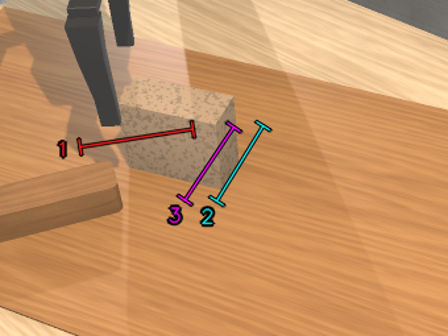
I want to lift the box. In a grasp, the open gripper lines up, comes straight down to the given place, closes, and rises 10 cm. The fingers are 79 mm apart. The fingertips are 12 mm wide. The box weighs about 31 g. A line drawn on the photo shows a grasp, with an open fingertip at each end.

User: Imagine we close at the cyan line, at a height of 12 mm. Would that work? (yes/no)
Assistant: no
